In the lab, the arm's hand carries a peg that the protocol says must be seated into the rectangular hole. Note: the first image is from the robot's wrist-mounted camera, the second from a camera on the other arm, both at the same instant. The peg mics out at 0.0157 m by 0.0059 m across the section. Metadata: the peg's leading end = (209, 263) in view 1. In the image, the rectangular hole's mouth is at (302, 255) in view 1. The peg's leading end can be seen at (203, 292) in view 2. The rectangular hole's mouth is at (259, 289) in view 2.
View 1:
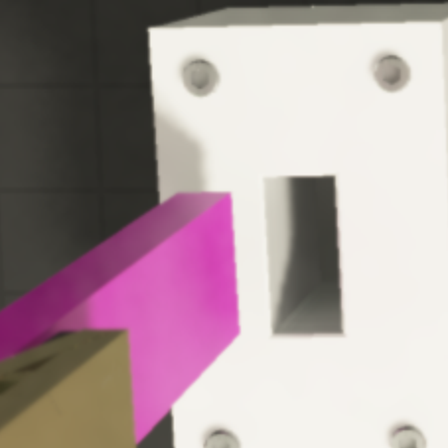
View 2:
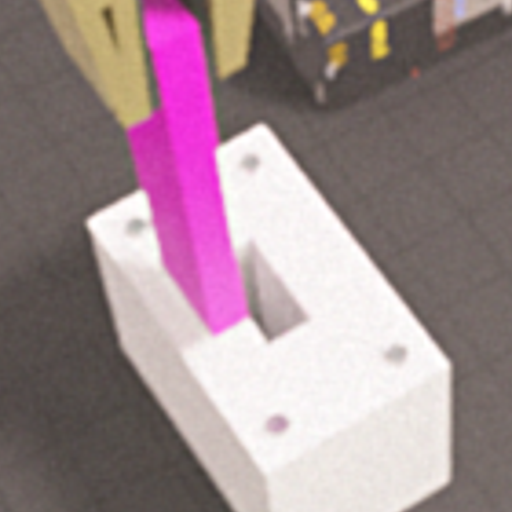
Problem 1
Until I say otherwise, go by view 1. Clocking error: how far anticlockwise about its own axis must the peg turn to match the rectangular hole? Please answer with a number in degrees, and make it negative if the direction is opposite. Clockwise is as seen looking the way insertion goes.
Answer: 0.0
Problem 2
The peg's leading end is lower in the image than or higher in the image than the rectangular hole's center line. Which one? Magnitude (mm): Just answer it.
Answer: 0 mm
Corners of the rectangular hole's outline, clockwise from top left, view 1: (262, 176), (334, 175), (342, 334), (270, 335)
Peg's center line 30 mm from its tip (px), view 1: (135, 327)
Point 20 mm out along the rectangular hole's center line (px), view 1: (267, 289)
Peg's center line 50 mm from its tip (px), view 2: (165, 107)
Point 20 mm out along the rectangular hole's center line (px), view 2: (248, 220)
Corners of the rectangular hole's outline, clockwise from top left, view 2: (206, 261), (250, 236), (312, 318), (267, 345)
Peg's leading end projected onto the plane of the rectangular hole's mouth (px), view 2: (208, 315)
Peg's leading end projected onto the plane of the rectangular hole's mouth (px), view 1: (223, 252)
